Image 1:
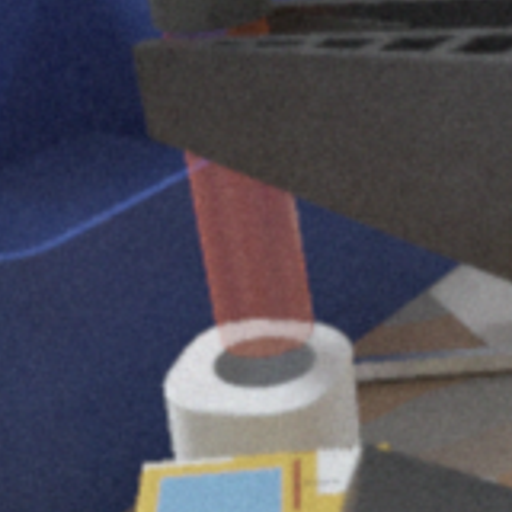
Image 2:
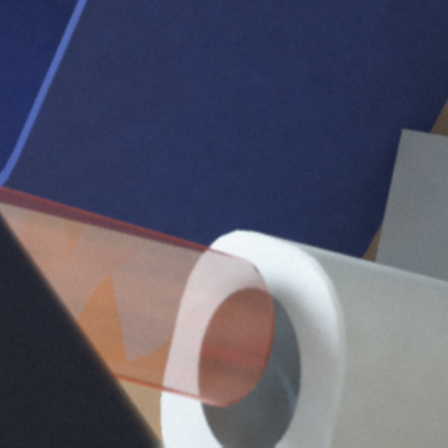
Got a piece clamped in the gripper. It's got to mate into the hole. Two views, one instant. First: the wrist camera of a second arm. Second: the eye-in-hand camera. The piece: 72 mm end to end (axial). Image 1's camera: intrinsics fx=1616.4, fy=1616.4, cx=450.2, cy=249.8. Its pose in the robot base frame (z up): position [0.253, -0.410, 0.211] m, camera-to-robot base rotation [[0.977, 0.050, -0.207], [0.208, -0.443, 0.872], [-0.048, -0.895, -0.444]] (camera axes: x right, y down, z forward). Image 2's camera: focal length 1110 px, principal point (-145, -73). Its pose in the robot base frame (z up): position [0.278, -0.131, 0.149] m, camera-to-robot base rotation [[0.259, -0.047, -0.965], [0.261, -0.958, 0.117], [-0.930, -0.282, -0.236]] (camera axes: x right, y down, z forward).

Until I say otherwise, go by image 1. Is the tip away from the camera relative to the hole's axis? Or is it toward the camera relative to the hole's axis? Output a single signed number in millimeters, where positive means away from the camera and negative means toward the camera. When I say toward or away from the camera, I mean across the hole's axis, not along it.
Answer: 4.1

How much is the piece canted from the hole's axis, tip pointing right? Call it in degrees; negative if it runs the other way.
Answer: 3

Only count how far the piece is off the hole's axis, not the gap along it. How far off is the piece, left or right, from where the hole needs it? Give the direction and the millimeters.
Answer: 1.2 mm right

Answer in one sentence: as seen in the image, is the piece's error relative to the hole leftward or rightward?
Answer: Its error is rightward.

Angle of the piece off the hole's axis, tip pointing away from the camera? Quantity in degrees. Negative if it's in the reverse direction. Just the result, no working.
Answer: -3

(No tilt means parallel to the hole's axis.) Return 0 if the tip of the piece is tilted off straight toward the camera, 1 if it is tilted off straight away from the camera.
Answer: 0
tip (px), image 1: (267, 338)
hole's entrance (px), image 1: (264, 361)
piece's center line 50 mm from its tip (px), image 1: (226, 95)
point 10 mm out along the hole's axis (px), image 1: (259, 316)
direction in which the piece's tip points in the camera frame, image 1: [0.10, 0.91, 0.40]
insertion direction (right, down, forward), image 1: [0.05, 0.89, 0.44]
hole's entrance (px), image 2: (246, 370)
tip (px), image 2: (233, 331)
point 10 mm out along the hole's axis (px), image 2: (177, 355)
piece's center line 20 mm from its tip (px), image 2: (89, 291)
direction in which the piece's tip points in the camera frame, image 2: [0.94, 0.31, 0.17]
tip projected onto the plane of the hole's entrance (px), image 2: (251, 335)
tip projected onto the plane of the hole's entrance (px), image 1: (269, 350)

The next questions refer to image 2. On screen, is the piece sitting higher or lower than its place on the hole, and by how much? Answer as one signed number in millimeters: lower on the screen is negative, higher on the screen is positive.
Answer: +4.2 mm

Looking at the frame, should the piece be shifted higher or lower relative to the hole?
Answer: Lower
